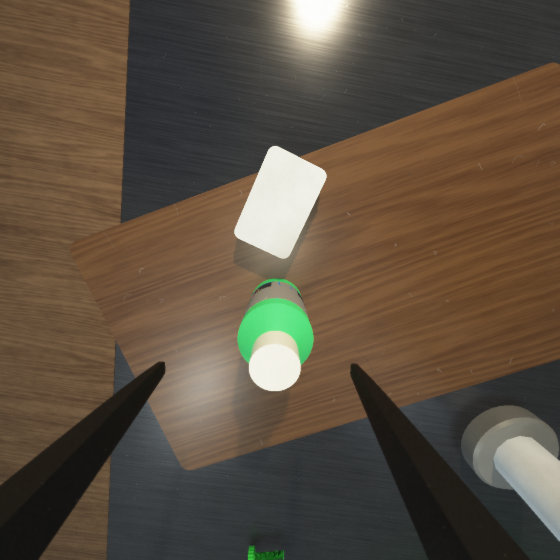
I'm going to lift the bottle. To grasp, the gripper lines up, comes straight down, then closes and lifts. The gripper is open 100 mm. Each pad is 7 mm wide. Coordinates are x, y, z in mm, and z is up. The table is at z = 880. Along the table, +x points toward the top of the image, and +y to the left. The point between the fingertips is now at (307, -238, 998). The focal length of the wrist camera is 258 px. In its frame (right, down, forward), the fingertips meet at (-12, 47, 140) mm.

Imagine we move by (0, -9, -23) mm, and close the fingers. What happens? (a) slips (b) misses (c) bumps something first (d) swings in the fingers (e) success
e

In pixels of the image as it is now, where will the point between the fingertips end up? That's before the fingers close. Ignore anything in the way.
(275, 348)
